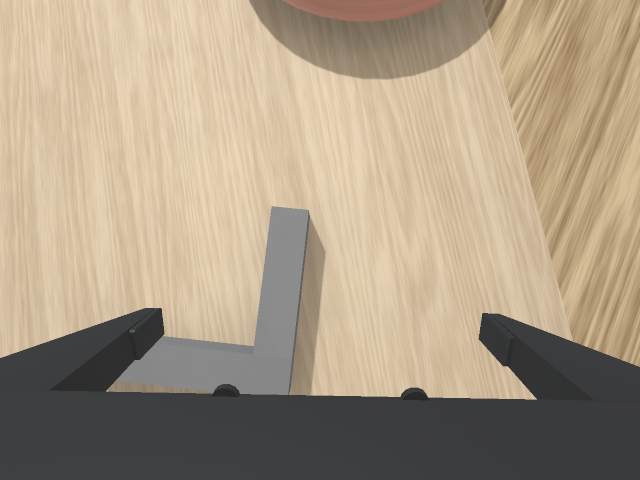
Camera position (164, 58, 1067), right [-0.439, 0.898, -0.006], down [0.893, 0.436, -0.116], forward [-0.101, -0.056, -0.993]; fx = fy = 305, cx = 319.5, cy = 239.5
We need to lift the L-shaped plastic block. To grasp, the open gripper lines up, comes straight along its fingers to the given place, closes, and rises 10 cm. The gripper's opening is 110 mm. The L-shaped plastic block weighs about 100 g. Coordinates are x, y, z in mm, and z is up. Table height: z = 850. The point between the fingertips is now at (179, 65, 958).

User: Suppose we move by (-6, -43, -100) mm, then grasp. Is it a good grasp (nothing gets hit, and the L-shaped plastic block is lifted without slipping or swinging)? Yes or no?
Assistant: Yes

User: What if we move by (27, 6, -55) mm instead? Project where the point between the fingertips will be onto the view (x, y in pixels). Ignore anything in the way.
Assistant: (308, 359)

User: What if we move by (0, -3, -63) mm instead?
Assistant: (316, 303)

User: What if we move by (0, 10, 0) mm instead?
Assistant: (348, 336)

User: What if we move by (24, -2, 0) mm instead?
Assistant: (284, 384)

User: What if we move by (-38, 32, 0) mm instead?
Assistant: (448, 264)

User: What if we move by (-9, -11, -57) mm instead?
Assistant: (310, 281)

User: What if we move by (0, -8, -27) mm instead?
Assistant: (303, 305)

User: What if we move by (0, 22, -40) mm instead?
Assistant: (363, 331)
